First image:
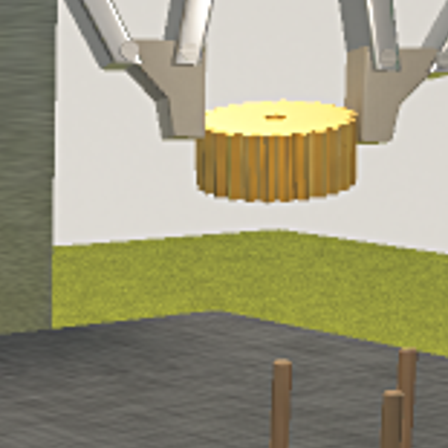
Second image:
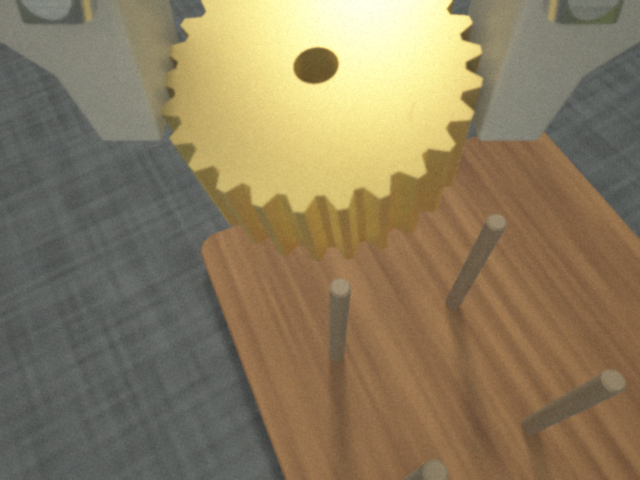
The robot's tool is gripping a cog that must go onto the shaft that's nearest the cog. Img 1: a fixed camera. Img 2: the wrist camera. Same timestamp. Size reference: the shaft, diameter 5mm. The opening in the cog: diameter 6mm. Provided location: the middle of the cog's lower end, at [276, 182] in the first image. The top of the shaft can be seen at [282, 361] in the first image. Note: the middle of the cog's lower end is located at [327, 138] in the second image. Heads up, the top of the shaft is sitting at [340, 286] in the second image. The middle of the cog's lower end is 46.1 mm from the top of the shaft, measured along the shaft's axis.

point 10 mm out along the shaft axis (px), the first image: [284, 323]
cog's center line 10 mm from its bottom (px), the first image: [275, 144]
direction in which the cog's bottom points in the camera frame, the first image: [0.05, 0.93, 0.38]
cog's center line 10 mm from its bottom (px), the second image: [321, 98]
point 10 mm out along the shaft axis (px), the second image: [341, 267]
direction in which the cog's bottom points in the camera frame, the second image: [0.10, 0.37, 0.93]
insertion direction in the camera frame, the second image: [0.01, 0.50, 0.87]
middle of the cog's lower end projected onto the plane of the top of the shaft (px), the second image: [327, 269]
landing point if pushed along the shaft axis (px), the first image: [267, 358]

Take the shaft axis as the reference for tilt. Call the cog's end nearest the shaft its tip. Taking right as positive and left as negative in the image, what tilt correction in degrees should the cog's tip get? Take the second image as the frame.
-5°

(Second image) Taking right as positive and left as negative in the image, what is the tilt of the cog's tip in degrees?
5°

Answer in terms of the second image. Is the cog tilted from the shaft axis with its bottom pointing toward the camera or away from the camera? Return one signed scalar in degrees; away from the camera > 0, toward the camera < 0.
9

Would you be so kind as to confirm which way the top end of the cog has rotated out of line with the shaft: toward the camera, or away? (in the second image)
Toward

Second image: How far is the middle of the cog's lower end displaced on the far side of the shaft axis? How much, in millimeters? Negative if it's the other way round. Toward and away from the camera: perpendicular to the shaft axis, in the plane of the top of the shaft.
4.3

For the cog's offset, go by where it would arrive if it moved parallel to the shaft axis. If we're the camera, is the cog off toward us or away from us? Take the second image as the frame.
away from us

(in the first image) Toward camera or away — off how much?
3.6 mm away from the camera.

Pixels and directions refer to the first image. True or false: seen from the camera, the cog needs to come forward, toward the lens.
True
